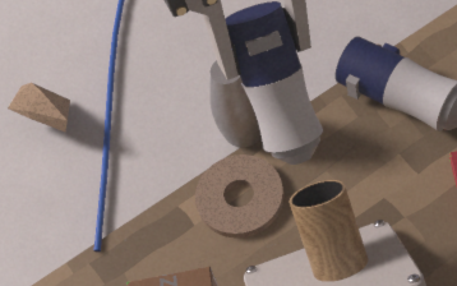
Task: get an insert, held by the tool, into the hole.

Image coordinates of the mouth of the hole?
(317, 193)
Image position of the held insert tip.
(300, 159)
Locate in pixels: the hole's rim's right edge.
(342, 185)
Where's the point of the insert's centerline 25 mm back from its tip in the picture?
(285, 114)
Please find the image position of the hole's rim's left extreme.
(291, 202)
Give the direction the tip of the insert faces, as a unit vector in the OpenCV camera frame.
[0.30, 0.92, 0.27]
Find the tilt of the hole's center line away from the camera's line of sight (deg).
67
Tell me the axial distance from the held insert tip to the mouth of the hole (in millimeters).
25.3
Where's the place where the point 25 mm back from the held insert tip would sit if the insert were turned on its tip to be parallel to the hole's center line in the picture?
(285, 115)
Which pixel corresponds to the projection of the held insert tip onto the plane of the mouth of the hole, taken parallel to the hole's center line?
(314, 202)
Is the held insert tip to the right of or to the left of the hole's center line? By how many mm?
2.8 mm left
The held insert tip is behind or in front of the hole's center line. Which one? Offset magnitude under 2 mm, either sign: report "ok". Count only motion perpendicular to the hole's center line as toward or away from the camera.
in front
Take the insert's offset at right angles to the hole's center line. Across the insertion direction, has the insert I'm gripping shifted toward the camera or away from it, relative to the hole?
It has shifted toward the camera.
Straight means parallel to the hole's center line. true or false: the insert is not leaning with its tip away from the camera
true
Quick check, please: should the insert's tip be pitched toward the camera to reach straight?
No
